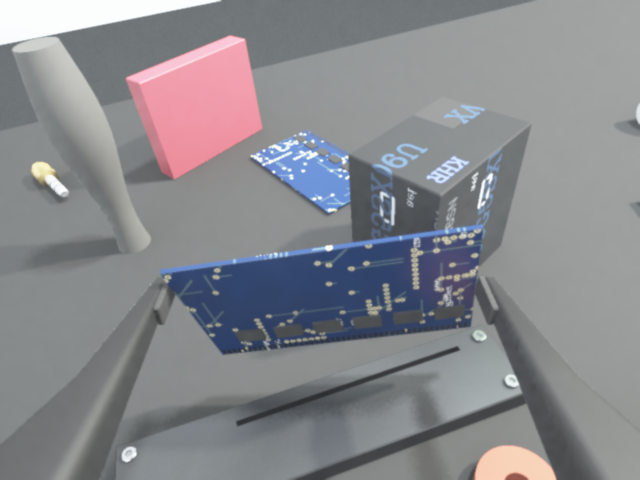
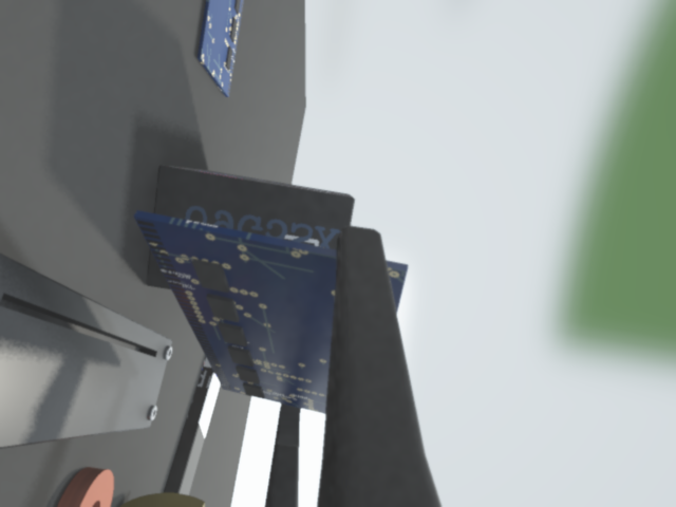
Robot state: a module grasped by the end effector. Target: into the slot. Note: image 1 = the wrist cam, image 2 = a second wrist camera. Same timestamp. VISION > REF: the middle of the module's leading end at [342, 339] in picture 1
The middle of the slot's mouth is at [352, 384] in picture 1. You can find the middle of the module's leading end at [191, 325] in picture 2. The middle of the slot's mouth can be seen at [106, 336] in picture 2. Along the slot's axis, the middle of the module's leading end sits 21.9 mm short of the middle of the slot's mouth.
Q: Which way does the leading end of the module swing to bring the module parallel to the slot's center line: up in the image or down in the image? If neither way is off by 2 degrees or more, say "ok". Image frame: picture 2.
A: Down
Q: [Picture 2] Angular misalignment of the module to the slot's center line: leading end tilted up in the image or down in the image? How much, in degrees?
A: Up, 4 degrees
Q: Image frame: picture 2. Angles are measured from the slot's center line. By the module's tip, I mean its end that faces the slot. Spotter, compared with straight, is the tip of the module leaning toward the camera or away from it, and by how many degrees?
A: Away from the camera, 8°
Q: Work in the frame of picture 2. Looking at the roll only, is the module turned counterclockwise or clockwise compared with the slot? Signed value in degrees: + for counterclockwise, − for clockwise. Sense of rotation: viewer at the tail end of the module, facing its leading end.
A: -17
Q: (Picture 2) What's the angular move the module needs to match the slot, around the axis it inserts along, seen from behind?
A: 17 degrees counterclockwise
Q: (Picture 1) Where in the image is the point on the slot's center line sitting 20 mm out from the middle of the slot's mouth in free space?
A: [350, 355]
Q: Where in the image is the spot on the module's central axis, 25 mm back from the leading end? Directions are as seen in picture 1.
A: [330, 304]
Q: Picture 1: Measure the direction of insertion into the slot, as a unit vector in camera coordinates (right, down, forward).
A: [0.09, 0.74, 0.67]
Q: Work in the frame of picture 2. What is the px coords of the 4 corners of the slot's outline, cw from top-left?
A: [9, 294], [156, 350], [154, 357], [4, 307]
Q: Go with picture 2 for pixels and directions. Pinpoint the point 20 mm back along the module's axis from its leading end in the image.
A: [260, 341]
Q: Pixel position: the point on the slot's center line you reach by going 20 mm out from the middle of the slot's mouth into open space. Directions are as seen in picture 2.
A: [179, 348]
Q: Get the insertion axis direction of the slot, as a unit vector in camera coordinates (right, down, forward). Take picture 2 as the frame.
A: [-0.99, -0.16, -0.03]
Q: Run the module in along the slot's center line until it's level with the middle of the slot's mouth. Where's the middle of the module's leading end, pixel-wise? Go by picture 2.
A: [112, 312]
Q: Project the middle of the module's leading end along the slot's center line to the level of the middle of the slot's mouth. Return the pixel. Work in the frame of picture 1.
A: [345, 371]
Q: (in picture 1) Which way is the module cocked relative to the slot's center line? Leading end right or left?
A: Right
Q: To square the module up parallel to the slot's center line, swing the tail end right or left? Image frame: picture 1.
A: Right
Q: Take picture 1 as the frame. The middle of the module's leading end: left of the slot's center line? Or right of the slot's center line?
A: Left
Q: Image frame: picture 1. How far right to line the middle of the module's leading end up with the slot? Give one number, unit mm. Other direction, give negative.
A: 2.6
